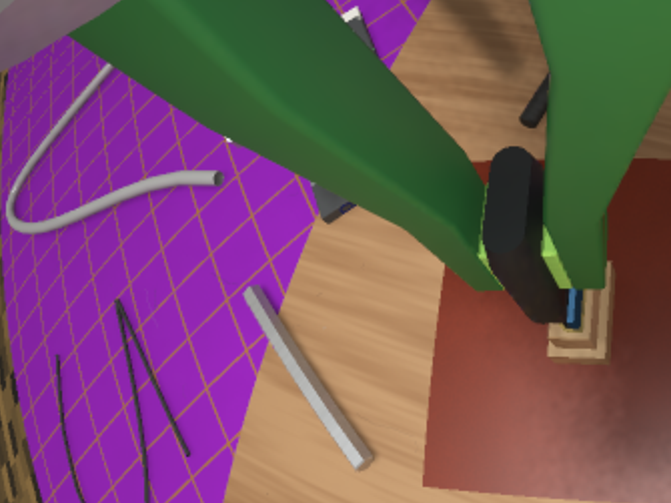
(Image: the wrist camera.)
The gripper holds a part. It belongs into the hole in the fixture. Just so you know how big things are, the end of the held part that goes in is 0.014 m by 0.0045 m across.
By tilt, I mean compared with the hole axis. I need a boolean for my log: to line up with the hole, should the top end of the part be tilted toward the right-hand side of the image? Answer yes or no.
no
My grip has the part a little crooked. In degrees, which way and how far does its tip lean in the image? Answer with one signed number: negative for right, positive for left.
2°
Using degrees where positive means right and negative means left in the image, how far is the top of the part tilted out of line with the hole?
2°
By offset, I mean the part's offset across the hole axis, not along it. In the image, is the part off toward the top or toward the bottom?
Bottom
